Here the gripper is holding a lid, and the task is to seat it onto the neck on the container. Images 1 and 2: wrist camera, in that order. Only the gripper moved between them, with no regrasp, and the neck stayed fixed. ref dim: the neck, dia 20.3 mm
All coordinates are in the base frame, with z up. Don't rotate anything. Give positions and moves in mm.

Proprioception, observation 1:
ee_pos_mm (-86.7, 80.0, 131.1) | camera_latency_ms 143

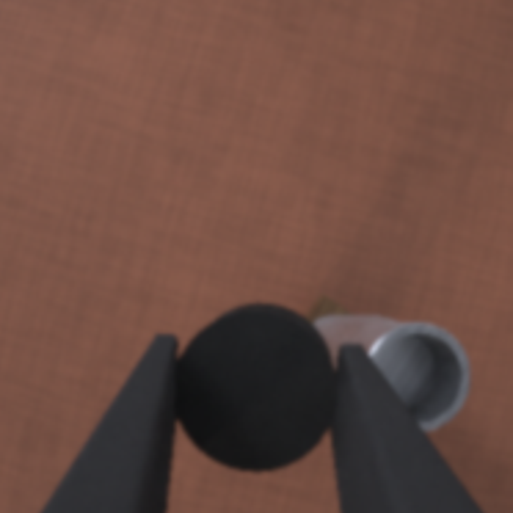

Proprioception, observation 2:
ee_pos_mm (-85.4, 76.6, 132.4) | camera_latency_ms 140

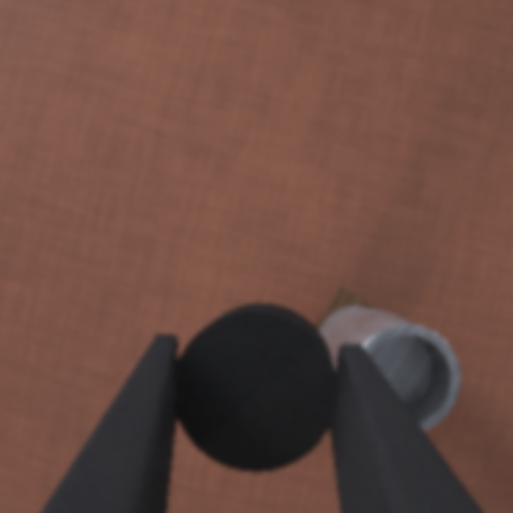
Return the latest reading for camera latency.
140 ms
